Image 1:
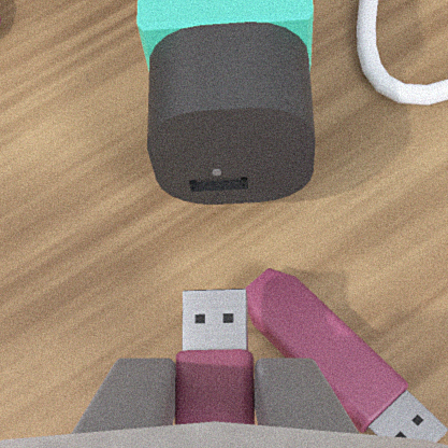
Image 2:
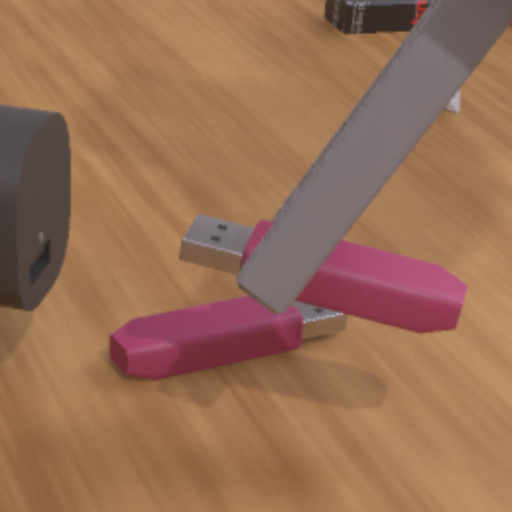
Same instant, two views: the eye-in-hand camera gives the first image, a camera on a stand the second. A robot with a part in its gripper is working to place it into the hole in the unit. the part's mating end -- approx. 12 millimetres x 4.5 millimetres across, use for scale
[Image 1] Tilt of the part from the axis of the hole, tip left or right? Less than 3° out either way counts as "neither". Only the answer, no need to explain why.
neither
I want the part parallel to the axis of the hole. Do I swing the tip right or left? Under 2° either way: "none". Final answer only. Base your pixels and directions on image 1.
none
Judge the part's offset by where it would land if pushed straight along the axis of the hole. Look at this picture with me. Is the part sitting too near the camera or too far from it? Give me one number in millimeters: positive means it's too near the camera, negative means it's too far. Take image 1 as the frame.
+10.1 mm
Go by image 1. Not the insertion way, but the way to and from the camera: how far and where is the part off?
10.1 mm too close to the camera
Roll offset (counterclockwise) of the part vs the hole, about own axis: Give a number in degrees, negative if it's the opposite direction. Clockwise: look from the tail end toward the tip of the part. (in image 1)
+1.0
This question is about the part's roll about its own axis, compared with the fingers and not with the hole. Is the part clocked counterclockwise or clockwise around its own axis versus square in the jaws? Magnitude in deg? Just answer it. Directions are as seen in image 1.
Counterclockwise, 5.7°
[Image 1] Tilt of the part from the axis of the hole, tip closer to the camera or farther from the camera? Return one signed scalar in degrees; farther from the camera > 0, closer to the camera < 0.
-6.2
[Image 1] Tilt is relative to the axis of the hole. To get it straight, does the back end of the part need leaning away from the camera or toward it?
Toward the camera
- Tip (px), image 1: (215, 292)
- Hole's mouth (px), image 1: (218, 184)
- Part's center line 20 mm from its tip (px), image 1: (215, 397)
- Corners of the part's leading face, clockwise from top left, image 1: (182, 289), (246, 288), (247, 294), (185, 296)
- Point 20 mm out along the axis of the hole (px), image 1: (220, 268)
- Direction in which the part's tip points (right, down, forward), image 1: [0.00, -0.95, 0.30]
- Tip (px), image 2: (188, 236)
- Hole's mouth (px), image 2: (40, 262)
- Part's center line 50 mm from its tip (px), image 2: (445, 303)
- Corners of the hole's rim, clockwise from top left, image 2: (49, 237), (50, 261), (30, 288), (29, 263)
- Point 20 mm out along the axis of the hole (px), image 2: (138, 277)
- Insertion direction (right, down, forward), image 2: [-0.97, -0.17, 0.15]
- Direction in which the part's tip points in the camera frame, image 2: [-0.96, -0.27, 0.11]
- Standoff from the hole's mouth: 29.7 mm
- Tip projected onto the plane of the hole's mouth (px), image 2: (38, 214)
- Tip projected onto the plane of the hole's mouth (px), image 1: (213, 159)
